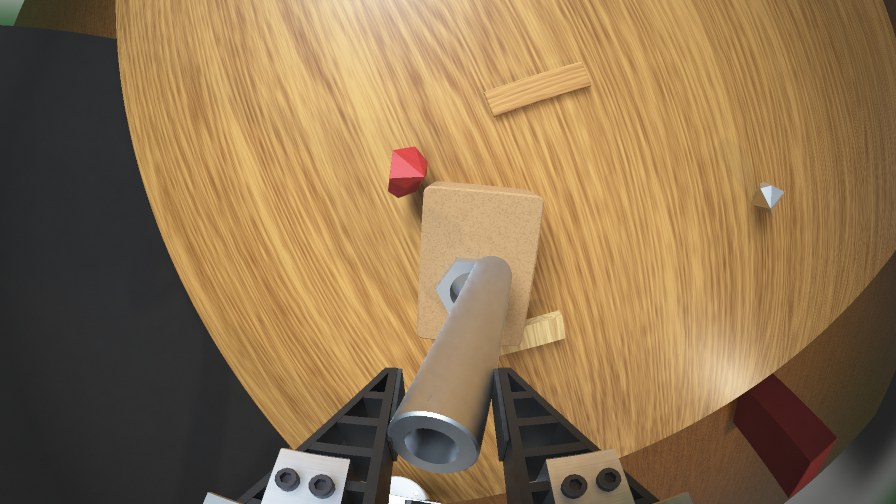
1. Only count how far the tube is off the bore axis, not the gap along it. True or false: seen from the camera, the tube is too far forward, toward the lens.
True

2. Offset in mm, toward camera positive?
11 mm

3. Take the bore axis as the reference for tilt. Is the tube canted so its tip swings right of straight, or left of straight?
Right

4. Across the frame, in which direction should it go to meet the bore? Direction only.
left
